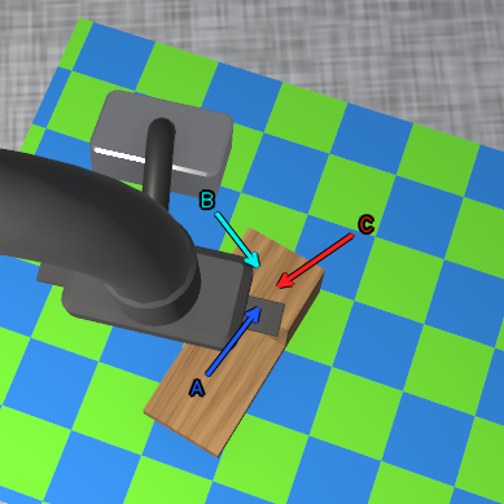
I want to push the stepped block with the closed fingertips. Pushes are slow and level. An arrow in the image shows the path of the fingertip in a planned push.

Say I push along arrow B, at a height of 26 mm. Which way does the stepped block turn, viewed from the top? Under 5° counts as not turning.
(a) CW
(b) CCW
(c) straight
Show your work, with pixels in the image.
The push goes from (217, 214) to (256, 265).
In the image, it goes mostly down.
The center of mass is at (252, 314).
The push's line passes right of the center of mass.
Pushing down, right of the center of mass, turns it clockwise.
Answer: a
